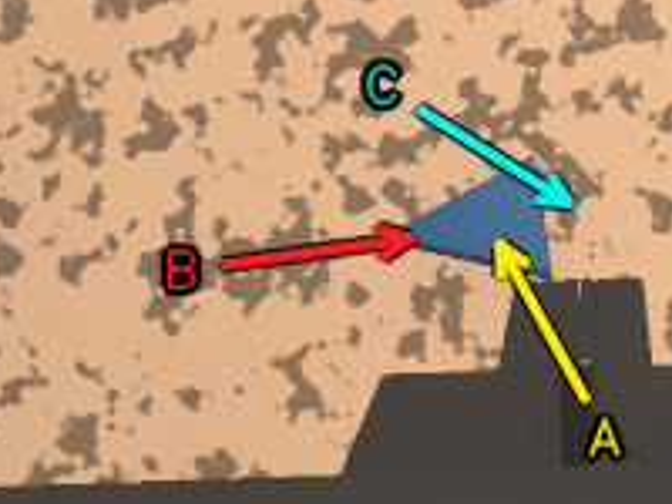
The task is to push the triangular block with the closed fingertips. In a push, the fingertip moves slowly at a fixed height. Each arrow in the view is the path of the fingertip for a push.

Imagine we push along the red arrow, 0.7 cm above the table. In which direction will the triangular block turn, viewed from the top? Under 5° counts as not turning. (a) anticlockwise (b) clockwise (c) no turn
c
